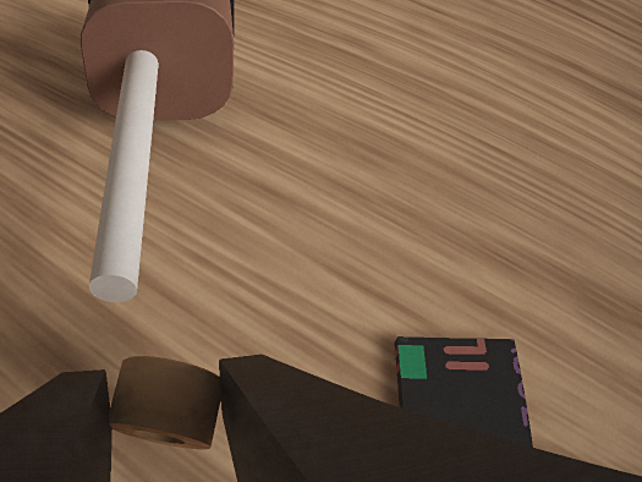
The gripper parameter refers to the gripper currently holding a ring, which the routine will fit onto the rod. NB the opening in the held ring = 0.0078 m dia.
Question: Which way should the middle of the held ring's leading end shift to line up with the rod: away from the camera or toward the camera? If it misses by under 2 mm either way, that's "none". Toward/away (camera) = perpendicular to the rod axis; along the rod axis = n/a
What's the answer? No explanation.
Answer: Toward
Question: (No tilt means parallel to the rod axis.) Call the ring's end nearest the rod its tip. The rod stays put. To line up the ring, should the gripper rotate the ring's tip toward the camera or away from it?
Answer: Rotate the tip 14° away from the camera.
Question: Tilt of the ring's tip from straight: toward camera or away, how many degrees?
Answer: Toward, 14°
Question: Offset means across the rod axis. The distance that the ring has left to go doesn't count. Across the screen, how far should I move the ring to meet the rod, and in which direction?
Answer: 9.8 mm to the left
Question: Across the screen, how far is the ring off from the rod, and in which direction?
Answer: 9.8 mm to the right
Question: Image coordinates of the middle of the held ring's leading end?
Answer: (173, 372)
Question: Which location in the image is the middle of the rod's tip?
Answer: (112, 289)
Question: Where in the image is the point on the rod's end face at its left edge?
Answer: (89, 287)
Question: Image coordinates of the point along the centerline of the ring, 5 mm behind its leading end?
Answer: (165, 405)
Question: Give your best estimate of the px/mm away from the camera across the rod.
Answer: 3.8
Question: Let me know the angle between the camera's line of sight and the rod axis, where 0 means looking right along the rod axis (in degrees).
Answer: 56°
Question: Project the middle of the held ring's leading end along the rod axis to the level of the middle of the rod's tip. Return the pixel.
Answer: (176, 309)
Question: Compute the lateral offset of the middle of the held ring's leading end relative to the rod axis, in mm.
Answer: 10.6 mm
